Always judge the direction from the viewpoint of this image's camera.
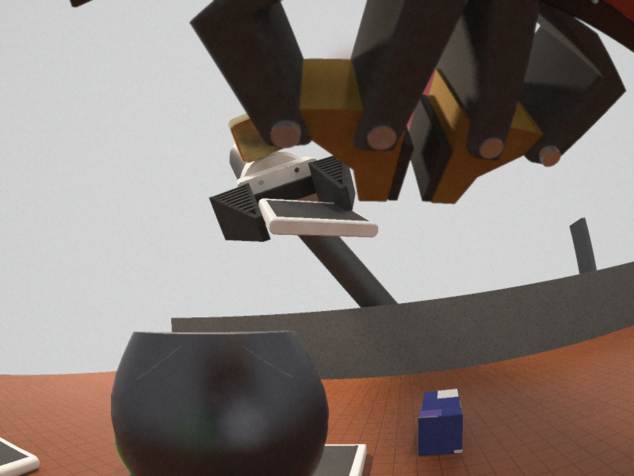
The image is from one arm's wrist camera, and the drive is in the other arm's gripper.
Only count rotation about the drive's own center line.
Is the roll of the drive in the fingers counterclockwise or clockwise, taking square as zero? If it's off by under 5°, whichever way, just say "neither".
clockwise

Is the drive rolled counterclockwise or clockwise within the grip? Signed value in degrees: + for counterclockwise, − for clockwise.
-23
